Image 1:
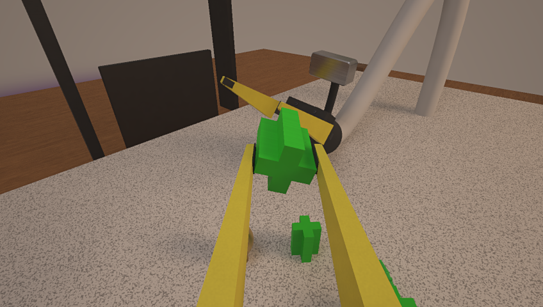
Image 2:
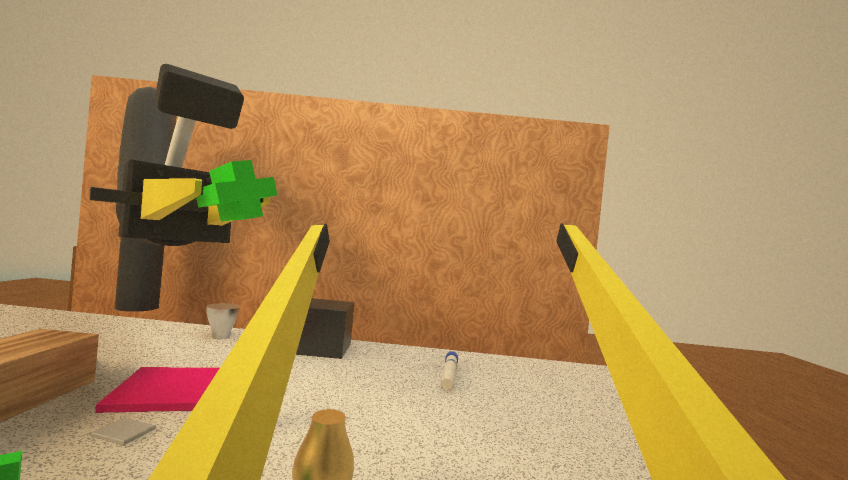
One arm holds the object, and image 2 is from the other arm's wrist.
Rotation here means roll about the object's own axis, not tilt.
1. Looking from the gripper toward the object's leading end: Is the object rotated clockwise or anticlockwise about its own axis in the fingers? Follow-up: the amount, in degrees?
clockwise, 16 deg
